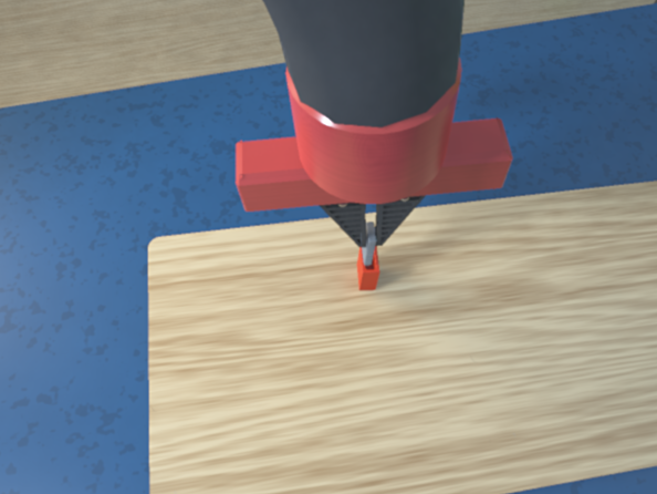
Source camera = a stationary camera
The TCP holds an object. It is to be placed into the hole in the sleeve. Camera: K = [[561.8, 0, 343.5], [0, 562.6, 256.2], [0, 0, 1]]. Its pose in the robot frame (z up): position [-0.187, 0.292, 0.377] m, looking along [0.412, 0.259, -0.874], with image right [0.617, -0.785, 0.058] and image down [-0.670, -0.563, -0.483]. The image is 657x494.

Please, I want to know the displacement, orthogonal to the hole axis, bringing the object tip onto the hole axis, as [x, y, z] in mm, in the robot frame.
[4.1, -1.0, 0.0]
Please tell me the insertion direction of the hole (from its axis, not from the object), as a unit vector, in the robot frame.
[0.00, 0.00, -1.00]
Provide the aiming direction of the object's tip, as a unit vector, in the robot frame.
[-0.03, -0.01, -1.00]
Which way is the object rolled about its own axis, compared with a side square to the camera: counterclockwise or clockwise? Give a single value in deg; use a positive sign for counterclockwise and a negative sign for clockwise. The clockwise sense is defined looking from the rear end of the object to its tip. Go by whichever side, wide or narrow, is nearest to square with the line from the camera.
16
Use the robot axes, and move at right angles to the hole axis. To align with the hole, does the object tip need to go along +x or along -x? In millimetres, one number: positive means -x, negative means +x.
-4.1
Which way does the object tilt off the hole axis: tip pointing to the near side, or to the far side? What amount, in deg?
2° to the near side
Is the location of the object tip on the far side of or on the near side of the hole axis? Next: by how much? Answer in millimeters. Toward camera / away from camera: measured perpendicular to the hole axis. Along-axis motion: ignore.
3.1 mm to the near side
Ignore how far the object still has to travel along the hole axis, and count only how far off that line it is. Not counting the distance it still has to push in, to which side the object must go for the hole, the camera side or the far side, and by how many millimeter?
To the far side, 3.1 mm.
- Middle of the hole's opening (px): (369, 258)
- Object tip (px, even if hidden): (366, 255)
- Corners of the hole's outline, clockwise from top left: (363, 248), (373, 247), (376, 269), (365, 269)
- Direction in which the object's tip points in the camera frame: [-0.07, 0.51, 0.86]
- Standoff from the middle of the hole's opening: 8.5 mm
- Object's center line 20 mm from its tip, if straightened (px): (369, 241)
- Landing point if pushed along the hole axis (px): (365, 261)
